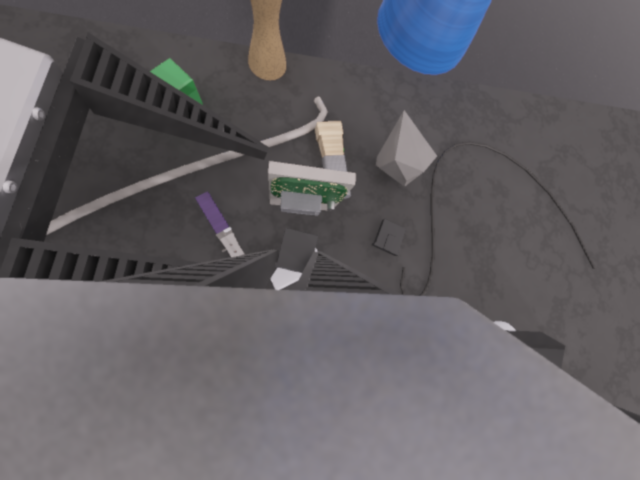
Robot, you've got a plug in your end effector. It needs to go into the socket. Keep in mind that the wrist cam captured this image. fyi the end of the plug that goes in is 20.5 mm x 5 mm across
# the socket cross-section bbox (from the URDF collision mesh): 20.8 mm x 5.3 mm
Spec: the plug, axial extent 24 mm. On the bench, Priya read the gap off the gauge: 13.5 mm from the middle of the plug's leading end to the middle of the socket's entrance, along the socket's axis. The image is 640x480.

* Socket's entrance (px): (300, 211)
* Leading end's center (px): (301, 232)
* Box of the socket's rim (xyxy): [283, 208, 317, 214]
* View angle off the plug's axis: 72°
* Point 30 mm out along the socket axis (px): (296, 259)
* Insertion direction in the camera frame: [0.06, -0.99, 0.15]
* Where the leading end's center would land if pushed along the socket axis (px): (303, 211)
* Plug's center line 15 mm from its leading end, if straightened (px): (299, 257)

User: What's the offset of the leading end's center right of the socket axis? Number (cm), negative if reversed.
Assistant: 0.19

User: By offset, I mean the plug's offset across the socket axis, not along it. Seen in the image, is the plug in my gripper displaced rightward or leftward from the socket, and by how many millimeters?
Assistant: Rightward, 1.9 mm

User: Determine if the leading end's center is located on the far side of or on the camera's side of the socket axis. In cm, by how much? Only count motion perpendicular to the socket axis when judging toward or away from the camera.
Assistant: Hard to tell from this view: probably between 0.40 cm to the camera's side and 0.70 cm to the far side. I'd look again from closer, or from another side.

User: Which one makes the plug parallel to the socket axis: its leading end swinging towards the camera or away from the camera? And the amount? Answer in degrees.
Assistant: 8° towards

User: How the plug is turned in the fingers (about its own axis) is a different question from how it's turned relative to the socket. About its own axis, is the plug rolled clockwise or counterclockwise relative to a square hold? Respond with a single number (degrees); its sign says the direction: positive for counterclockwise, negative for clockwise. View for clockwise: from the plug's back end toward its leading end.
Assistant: -14

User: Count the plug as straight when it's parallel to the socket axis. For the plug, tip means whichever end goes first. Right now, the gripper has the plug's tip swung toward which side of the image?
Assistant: Right

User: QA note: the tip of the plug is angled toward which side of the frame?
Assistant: Right
